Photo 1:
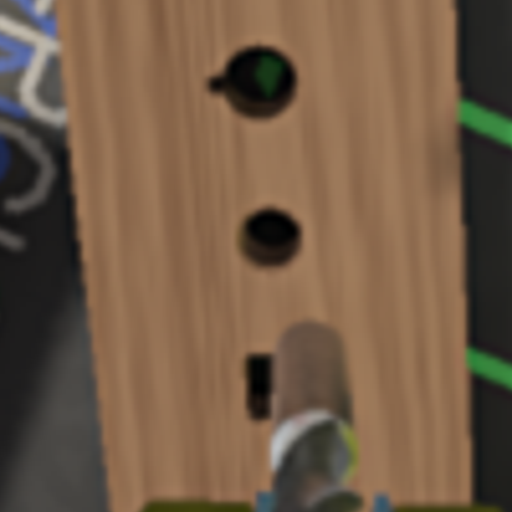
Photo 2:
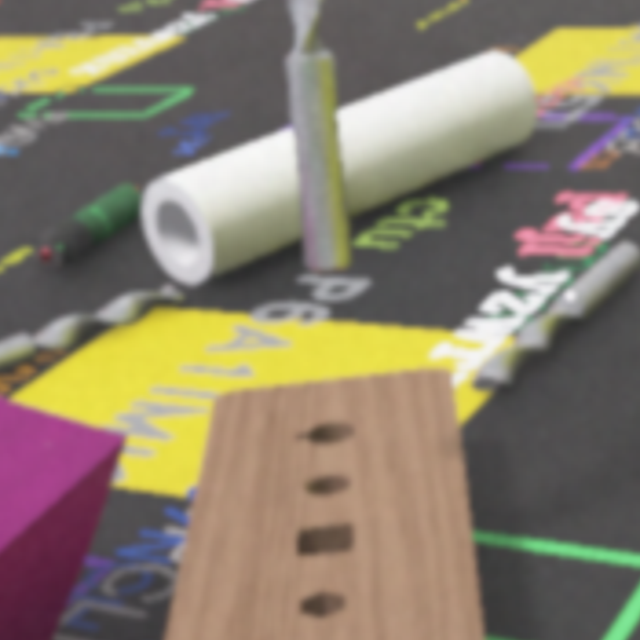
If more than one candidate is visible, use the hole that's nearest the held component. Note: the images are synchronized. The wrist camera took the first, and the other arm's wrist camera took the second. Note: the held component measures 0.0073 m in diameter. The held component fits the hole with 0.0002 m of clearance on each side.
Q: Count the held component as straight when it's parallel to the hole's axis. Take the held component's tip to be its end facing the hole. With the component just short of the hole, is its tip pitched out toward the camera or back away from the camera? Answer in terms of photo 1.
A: Back away from the camera

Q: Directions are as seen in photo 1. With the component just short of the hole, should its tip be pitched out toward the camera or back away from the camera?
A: Out toward the camera

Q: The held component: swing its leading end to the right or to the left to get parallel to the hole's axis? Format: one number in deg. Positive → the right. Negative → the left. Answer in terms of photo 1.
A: 0.9

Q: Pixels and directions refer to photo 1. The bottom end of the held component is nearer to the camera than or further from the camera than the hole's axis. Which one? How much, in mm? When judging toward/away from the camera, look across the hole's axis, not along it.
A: 1.5 mm nearer
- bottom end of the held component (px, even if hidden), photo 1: [310, 354]
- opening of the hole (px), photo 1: [271, 239]
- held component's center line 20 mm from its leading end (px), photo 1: [312, 410]
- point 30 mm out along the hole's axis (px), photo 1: [260, 334]
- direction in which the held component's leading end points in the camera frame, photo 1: [-0.01, -0.20, 0.98]
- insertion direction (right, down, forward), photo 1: [0.02, -0.34, 0.94]
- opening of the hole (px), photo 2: [327, 483]
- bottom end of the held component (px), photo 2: [329, 268]
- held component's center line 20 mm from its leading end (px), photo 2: [317, 141]
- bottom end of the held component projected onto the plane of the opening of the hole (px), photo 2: [359, 477]
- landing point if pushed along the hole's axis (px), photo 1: [315, 230]

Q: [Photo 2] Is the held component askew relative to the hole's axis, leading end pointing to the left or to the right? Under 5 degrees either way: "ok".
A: ok

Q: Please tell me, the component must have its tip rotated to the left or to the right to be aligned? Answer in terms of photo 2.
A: To the right.
